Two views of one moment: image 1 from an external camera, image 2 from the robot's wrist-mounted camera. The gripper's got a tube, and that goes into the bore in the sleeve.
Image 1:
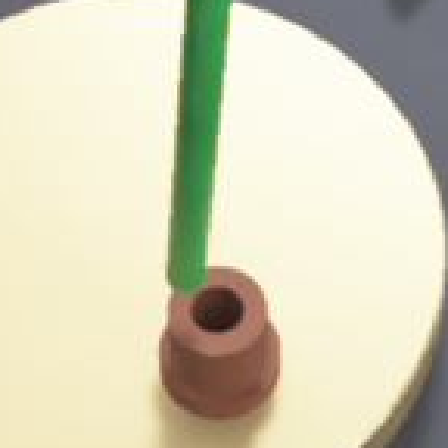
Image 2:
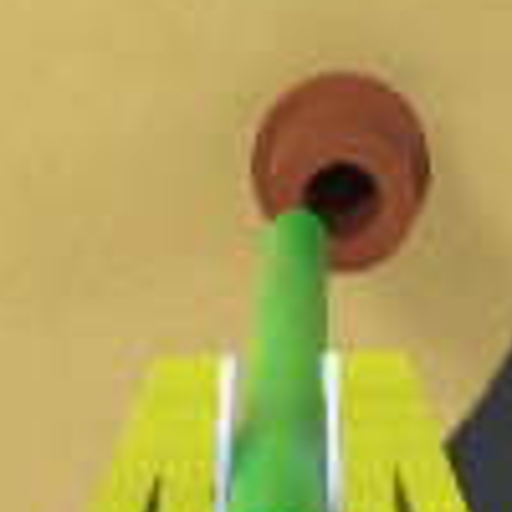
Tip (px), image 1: [185, 275]
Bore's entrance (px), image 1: [217, 309]
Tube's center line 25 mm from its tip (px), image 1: [193, 174]
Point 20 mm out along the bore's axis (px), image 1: [213, 240]
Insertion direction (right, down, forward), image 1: [0.05, 0.44, 0.90]
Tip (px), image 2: [297, 240]
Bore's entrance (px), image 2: [341, 201]
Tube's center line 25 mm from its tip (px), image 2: [294, 287]
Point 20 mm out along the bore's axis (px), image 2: [342, 256]
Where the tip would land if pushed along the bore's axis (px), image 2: [298, 223]
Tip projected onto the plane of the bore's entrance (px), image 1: [187, 297]
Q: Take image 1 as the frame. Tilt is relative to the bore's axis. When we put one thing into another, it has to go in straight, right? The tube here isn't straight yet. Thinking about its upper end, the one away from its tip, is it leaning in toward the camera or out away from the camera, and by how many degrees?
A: Out away from the camera, 4 degrees.
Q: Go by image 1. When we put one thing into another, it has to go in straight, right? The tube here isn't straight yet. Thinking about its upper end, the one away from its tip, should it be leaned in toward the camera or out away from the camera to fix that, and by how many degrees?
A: In toward the camera, 4 degrees.
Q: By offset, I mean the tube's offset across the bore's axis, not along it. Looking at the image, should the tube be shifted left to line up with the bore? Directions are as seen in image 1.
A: No
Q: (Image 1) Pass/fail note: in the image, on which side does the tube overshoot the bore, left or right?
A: Left
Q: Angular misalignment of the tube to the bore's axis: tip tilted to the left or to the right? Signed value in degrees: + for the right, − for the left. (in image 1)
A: -5
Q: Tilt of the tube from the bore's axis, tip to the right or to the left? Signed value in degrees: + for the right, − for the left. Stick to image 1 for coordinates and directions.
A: -5
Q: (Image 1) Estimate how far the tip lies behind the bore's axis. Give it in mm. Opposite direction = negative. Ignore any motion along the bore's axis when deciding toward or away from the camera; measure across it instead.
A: 2.5
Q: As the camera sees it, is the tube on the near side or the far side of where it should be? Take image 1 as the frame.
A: the far side
